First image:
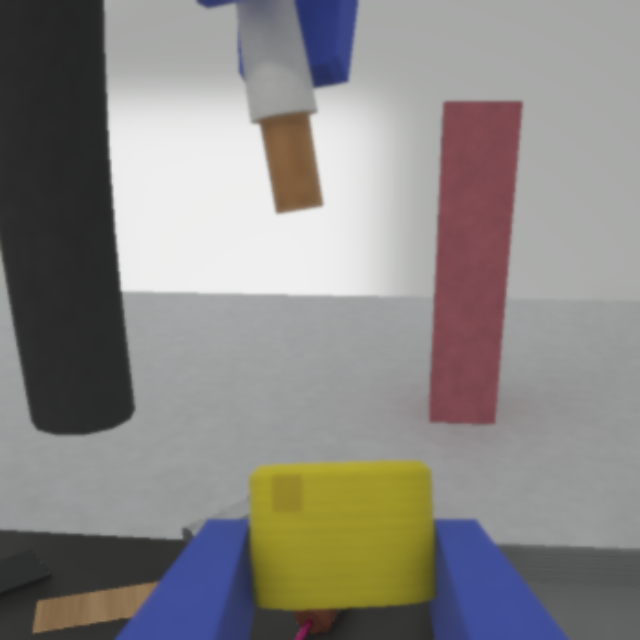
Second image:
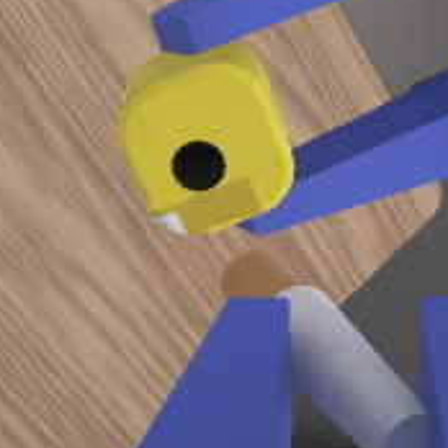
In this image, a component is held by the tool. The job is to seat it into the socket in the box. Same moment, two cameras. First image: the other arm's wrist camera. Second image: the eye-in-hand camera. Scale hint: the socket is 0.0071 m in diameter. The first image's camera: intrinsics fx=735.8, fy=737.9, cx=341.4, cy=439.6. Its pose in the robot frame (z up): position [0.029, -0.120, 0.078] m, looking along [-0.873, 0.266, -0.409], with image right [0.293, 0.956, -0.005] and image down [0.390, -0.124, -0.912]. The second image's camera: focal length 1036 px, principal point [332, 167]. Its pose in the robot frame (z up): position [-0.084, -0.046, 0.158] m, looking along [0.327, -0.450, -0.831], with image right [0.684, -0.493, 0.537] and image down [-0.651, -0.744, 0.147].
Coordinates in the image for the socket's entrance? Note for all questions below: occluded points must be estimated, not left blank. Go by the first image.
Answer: [328, 465]
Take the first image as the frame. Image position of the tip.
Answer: [300, 211]
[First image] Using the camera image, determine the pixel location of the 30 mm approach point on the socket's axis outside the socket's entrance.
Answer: [320, 233]
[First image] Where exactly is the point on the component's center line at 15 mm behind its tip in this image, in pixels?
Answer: [277, 78]
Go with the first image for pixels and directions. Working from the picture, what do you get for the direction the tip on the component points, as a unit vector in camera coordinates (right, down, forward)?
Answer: [0.16, 0.94, 0.30]
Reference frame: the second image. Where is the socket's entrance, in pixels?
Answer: [198, 166]
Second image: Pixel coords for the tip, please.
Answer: [247, 277]
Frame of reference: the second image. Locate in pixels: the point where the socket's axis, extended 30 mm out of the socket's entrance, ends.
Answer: [196, 266]
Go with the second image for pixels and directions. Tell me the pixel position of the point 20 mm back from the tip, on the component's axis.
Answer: [341, 373]
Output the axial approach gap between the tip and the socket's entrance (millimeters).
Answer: 31.2
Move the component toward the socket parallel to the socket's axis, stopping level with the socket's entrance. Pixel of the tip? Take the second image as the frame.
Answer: [239, 171]
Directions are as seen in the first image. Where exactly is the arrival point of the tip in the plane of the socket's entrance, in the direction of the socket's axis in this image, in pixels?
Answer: [308, 464]
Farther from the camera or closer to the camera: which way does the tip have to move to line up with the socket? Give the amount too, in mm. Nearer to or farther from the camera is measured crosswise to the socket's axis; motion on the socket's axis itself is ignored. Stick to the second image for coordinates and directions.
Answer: 0.9 mm closer
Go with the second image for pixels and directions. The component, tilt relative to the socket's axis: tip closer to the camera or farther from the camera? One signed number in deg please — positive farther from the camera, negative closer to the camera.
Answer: -1
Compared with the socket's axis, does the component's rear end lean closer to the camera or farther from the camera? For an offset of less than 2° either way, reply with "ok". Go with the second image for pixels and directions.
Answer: ok
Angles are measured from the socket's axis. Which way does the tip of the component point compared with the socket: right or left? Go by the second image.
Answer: Left
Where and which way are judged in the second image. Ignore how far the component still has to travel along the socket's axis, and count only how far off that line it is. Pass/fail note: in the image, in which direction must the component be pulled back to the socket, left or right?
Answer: Left
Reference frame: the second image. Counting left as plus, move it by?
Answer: 5.2 mm
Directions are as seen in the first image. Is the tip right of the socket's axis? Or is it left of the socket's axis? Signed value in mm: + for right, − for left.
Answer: -2.5
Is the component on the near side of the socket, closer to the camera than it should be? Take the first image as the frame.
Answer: Yes
